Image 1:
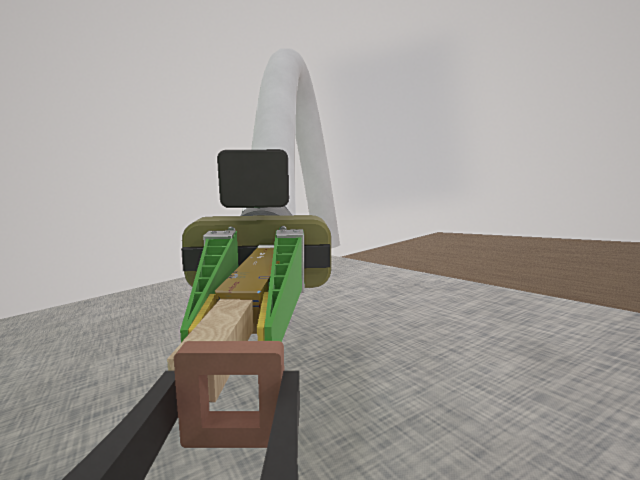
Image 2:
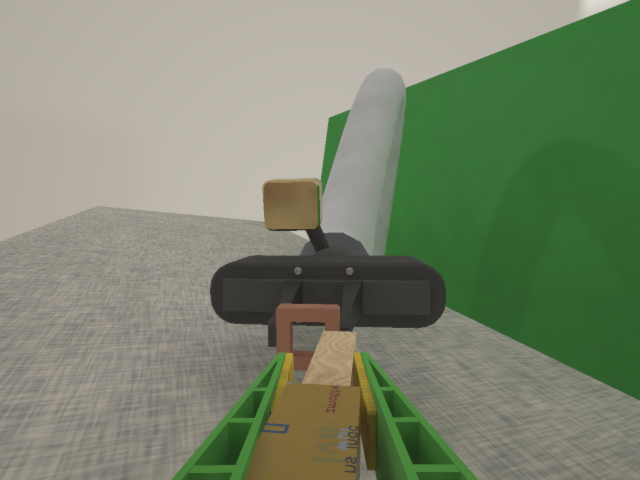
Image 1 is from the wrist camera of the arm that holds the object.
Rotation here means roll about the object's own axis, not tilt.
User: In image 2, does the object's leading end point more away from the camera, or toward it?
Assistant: toward
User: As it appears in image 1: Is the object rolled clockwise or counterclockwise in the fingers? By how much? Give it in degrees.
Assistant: 0°
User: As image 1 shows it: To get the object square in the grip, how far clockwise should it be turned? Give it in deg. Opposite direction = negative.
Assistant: 0
